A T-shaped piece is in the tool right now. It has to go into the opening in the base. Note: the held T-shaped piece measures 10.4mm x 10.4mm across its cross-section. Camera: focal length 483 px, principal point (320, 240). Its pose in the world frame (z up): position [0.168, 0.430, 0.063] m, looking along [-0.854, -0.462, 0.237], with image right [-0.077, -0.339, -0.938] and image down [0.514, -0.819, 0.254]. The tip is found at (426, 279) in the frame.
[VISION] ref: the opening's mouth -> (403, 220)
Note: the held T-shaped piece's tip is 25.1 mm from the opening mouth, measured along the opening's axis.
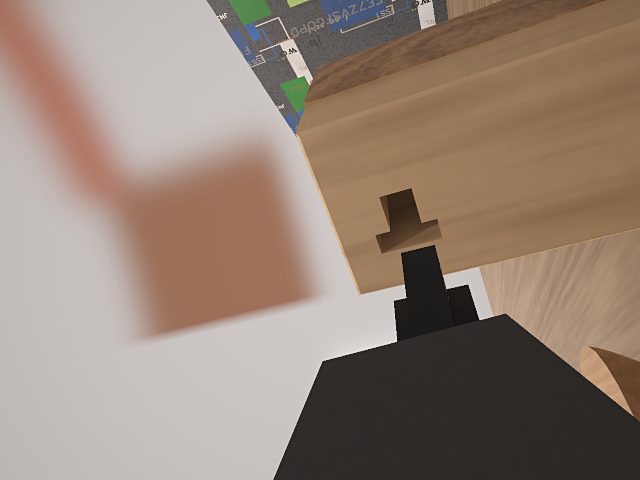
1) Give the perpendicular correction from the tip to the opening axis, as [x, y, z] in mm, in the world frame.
[0.0, -3.9, 2.4]

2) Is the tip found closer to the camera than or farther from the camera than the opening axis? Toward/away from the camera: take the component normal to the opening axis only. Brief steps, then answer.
Tip at (426, 279), opening at (403, 220)
Gap along the axis ≈ 25.1 mm
Pushed straight in, it lands at (411, 198)
Its miss has a component of 20.0 px closer to the camera
Scale that way ≈ 4.83 px/mm
Offset = 20.0 / 4.83 = 4.1 mm
Answer: Closer

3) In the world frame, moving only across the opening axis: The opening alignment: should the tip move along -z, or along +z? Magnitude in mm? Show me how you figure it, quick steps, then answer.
Move right ≈ -2.0 mm, along [0.00, -0.11, -0.99]
Move farther from the camera ≈ 4.1 mm, along [0.00, -0.99, 0.11]
z: -2.0 × -0.99 + 4.1 × 0.11 = 2.4 mm
Answer: +z, 2.4 mm

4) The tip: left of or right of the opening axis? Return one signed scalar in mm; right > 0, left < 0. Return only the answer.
2.0

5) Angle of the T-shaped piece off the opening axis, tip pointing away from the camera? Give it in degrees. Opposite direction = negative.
0

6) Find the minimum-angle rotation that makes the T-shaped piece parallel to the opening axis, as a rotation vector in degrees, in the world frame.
[0, 0, 0]

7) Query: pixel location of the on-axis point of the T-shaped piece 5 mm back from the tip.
(431, 302)

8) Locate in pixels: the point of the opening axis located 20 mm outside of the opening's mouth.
(413, 283)

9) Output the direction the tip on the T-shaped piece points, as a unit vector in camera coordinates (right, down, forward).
[0.08, -0.51, 0.85]

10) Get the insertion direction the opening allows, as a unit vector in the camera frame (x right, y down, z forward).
[0.08, -0.51, 0.85]

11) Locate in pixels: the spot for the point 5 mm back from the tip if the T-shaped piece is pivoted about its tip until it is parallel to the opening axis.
(431, 302)
